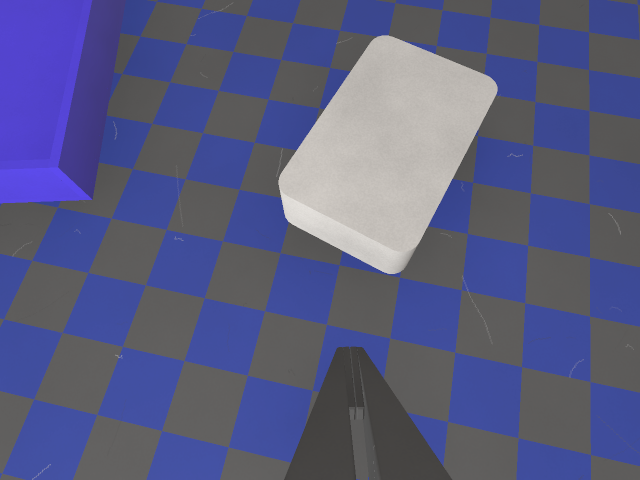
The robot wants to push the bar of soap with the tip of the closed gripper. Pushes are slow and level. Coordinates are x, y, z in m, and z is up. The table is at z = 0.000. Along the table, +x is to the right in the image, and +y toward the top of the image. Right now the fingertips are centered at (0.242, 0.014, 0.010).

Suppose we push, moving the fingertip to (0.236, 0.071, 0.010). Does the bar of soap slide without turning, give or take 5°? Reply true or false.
false
